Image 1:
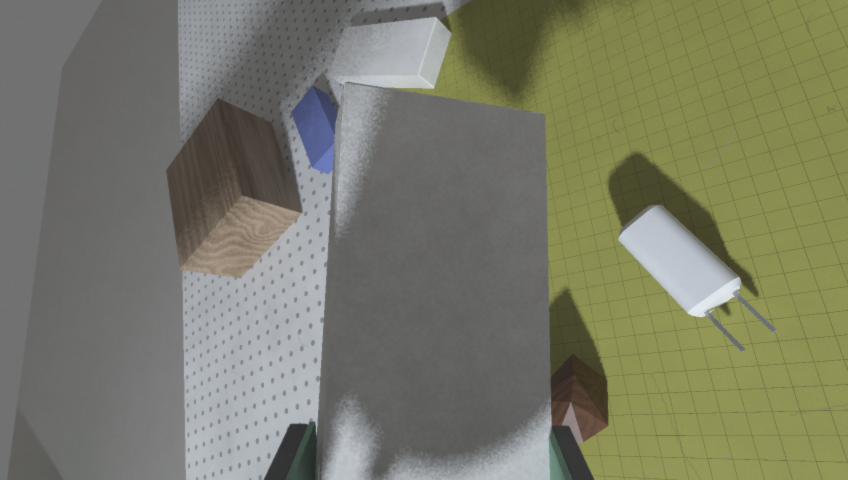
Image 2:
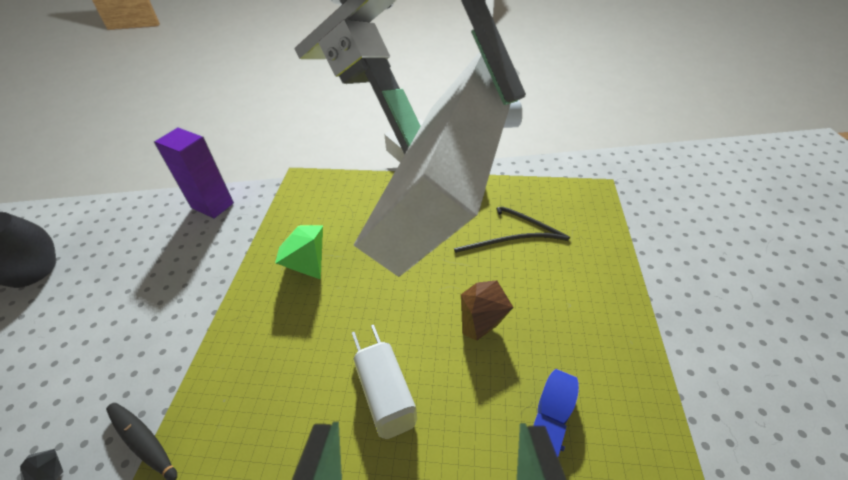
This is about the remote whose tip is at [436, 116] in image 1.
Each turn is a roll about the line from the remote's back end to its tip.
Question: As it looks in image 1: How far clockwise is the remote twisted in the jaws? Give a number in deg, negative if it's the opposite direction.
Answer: +16.6
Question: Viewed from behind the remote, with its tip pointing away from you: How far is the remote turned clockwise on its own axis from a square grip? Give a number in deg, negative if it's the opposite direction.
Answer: +16.6
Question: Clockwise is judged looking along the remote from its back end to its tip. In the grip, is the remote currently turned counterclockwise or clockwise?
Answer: clockwise
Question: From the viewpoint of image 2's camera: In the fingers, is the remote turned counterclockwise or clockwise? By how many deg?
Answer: counterclockwise, 16.6°
